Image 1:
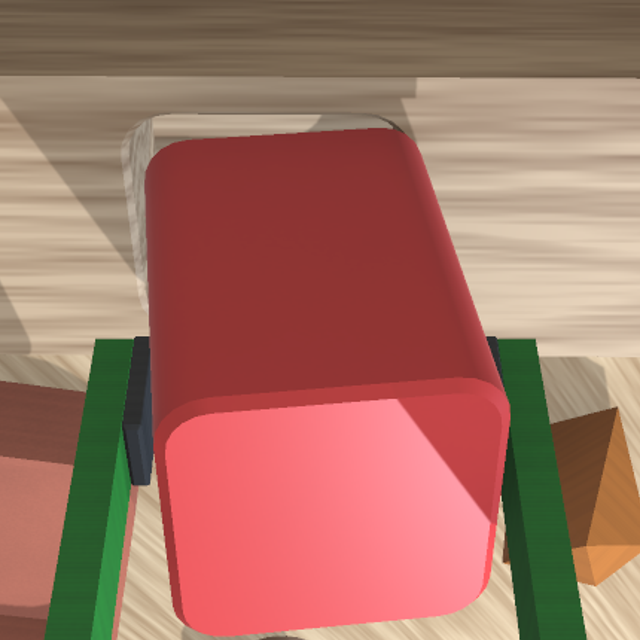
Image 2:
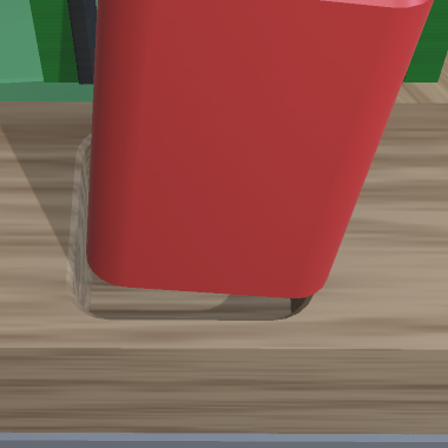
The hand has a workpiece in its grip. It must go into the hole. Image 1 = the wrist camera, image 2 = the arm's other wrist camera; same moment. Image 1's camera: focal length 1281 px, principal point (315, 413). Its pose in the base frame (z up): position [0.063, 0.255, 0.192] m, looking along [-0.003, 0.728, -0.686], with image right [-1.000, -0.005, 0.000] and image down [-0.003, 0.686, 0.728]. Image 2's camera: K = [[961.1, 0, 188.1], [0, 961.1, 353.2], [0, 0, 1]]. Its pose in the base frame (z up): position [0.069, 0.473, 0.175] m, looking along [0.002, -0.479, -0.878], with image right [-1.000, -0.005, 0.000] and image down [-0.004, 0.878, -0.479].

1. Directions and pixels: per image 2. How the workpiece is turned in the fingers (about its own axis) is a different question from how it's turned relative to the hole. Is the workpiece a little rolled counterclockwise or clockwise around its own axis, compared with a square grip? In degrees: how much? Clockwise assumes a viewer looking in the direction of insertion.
0 deg
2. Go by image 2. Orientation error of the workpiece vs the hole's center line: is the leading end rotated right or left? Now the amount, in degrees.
Left, 7 deg
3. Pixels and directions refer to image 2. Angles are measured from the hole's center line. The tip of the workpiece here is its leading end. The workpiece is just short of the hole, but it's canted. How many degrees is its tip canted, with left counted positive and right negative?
+7°
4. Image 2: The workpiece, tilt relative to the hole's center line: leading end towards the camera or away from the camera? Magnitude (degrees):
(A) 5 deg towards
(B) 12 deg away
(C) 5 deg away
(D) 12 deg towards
A
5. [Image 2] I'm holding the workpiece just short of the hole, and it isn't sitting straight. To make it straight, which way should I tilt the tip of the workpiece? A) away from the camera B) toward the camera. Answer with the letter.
A
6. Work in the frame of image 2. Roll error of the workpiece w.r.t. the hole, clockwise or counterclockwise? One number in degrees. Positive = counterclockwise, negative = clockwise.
0
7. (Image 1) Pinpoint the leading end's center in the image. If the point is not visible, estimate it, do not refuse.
(285, 248)
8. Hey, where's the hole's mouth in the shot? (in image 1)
(268, 231)
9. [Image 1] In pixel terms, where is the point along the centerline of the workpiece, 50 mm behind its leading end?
(328, 488)
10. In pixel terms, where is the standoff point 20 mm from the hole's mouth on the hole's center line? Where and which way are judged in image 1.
(265, 323)
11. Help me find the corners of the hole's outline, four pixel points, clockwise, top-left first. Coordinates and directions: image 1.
(123, 118), (408, 119), (394, 328), (148, 327)
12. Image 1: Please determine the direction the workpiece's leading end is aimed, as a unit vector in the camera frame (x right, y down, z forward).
[-0.12, -0.66, 0.74]
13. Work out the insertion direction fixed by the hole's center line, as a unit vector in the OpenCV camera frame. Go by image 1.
[0.00, -0.73, 0.69]
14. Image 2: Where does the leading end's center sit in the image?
(206, 205)
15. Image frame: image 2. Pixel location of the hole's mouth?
(191, 216)
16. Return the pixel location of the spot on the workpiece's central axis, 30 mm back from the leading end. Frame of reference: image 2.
(234, 60)
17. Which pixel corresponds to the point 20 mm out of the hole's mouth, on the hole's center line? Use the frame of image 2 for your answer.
(191, 137)
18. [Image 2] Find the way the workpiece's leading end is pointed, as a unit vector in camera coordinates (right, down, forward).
[-0.12, 0.55, 0.82]
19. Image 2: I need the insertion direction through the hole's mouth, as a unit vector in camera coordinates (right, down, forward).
[0.00, 0.48, 0.88]
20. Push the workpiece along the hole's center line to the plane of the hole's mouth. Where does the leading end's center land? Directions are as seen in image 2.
(205, 218)
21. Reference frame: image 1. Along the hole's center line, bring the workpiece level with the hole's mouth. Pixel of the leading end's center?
(286, 232)
